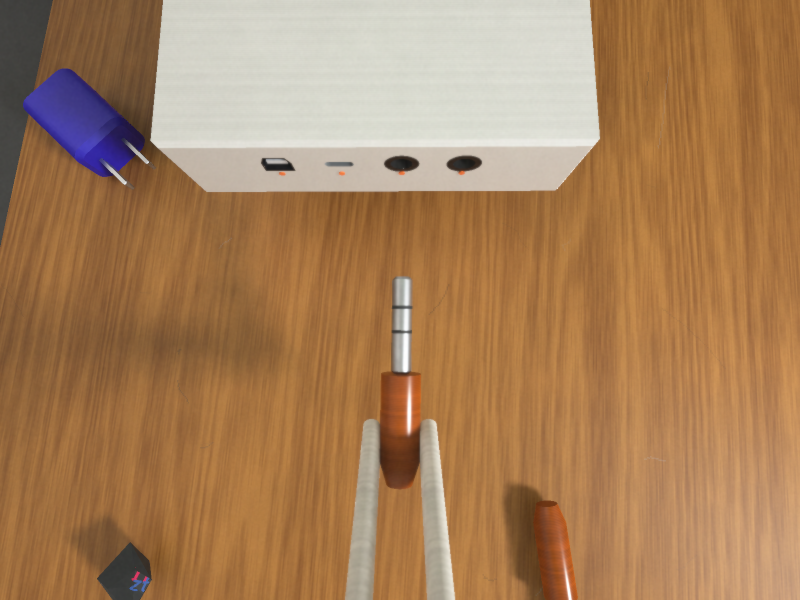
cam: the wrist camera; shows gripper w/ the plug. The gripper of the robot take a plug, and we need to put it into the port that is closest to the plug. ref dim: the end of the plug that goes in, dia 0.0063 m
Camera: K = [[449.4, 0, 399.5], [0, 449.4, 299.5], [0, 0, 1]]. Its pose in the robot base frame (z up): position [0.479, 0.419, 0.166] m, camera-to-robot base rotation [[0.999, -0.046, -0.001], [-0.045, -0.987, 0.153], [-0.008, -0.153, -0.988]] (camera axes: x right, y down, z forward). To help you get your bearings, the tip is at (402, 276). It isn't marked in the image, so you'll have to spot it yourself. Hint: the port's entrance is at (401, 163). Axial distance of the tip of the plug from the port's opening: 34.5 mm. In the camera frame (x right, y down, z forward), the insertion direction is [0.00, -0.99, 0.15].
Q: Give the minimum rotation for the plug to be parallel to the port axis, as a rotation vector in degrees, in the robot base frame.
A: [-7, 0, 1]
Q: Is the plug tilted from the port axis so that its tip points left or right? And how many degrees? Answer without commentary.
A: Right, 1°
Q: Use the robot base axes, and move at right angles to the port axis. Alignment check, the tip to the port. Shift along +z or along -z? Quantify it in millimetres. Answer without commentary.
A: +z, 6 mm
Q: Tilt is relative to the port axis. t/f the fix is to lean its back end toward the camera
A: true
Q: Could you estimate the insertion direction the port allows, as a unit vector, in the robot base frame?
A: [0.04, 1.00, 0.00]
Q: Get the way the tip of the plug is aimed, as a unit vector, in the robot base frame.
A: [0.06, 0.99, 0.12]
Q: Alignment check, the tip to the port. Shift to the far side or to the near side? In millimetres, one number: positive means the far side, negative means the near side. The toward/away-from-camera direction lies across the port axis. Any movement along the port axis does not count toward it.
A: -6
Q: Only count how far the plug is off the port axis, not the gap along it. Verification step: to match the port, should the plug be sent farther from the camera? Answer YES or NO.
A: NO
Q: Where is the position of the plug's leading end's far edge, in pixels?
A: (402, 277)
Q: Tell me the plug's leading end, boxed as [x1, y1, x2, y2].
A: [395, 276, 409, 277]
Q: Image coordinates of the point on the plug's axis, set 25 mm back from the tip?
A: (401, 357)
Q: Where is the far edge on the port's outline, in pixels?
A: (401, 168)
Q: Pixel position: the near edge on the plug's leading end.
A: (402, 276)
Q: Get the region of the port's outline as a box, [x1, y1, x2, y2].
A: [390, 158, 412, 168]
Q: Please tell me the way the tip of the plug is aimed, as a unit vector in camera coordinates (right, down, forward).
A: [0.02, -1.00, 0.04]
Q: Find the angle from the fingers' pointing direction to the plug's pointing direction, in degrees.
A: 62°
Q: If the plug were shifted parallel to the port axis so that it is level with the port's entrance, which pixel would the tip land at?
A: (402, 172)
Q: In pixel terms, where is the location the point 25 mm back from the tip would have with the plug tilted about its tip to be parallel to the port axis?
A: (402, 357)
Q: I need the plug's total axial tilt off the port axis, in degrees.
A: 7°
